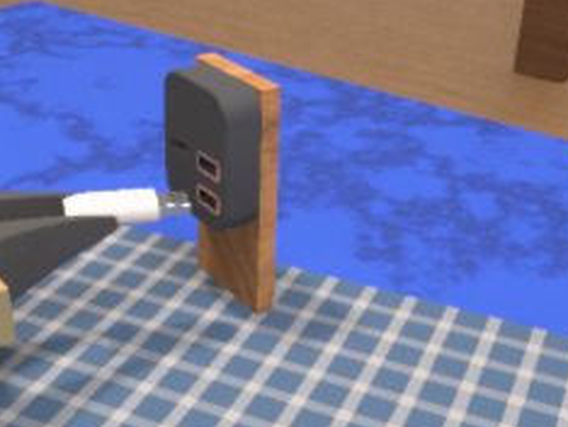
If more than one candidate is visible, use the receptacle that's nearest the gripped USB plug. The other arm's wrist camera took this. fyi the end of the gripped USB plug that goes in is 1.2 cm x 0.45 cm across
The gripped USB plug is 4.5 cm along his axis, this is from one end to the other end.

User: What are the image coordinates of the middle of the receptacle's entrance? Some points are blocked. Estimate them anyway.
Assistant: [208, 199]
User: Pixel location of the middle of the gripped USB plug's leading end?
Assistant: [187, 202]
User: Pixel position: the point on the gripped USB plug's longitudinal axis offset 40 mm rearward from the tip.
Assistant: [78, 211]
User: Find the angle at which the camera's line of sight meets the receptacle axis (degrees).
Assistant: 62°
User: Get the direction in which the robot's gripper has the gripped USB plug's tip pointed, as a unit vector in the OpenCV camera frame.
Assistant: [0.98, -0.09, 0.20]
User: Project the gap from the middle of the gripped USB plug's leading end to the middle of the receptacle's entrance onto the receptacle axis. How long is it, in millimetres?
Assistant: 8.9 mm
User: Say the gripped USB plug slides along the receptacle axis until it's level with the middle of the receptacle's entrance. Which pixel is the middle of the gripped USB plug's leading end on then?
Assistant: [208, 196]
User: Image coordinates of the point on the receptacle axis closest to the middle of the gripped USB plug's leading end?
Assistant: [188, 205]
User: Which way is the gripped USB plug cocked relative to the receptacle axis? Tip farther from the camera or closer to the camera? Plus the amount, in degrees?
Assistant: Closer, 18°
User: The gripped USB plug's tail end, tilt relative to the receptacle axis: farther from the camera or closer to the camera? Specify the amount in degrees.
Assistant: Farther, 18°
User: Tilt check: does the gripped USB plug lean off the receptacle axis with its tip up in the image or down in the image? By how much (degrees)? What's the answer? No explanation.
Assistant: Down, 11°
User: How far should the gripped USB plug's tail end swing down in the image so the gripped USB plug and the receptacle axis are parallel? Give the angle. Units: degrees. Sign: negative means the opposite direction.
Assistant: 11
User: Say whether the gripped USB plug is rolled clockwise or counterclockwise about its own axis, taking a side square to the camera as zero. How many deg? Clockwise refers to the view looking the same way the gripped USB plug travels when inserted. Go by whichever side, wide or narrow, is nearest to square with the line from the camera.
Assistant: Unclear from this view: probably between 36° clockwise and 1° clockwise. I'd look again from closer, or from another side.
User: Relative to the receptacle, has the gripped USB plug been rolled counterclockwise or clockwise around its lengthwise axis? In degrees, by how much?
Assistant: Can't tell exactly from this view: probably between 3° clockwise and 32° counterclockwise. A closer look or another angle would help.
